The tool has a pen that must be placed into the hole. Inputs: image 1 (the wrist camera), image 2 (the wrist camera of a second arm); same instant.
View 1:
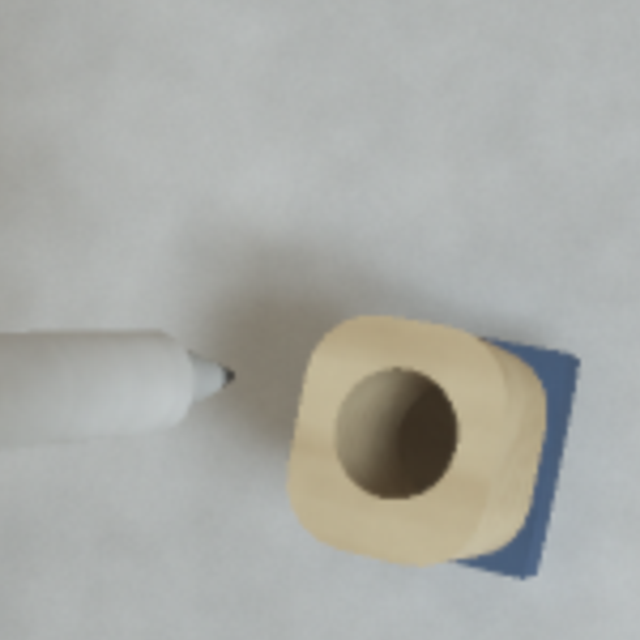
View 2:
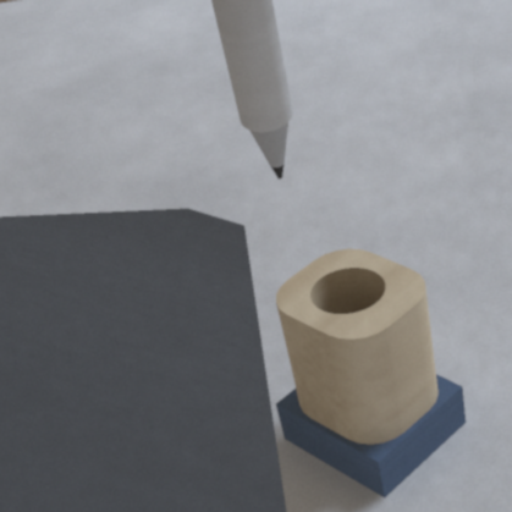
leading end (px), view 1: (231, 375)
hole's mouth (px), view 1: (395, 433)
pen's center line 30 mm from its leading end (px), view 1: (73, 386)
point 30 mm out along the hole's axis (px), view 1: (323, 423)
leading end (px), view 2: (280, 177)
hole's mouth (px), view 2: (347, 290)
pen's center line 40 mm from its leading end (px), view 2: (244, 11)
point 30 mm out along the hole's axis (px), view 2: (328, 181)
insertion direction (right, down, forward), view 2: [0.14, 0.75, 0.65]
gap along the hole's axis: 35.6 mm
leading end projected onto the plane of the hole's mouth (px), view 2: (307, 308)
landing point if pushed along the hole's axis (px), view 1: (331, 395)
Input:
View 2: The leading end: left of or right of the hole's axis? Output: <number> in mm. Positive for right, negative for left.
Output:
-10.1
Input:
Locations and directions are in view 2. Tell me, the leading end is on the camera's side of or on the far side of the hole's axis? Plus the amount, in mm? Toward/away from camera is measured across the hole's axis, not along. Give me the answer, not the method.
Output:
camera's side, 4.0 mm
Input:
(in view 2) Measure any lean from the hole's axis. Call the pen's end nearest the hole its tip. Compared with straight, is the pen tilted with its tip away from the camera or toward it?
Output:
It's tilted with its tip away from the camera.
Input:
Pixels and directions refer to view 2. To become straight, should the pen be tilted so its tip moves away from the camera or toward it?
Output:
It should be tilted so its tip moves toward the camera.
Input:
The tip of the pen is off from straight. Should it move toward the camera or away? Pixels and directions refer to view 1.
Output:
away
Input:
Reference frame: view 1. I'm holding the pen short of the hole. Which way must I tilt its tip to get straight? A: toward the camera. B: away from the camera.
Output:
B
